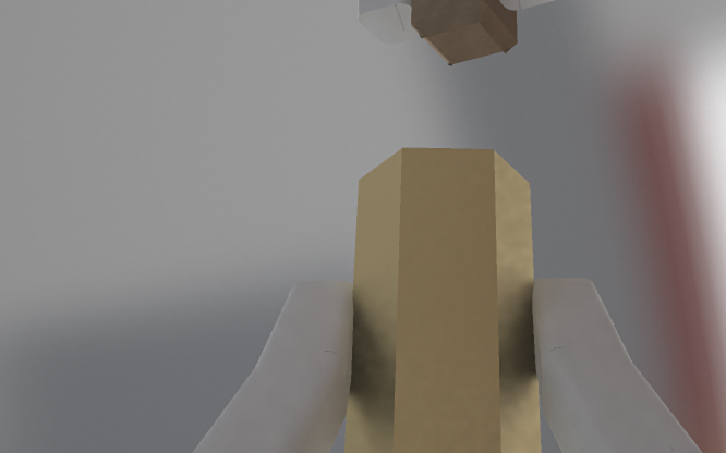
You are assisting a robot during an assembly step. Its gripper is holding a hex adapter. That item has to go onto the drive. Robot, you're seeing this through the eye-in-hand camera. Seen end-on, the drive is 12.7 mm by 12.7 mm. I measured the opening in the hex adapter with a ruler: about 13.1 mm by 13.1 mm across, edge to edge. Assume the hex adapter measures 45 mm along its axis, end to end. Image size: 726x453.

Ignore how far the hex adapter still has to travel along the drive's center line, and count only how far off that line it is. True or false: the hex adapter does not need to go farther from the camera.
True

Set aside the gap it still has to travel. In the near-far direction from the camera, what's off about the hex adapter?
It's too far from the camera.

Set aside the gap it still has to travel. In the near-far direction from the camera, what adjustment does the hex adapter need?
Move it nearer the camera.

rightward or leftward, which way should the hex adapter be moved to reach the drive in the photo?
rightward

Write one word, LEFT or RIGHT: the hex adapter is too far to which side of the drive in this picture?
LEFT
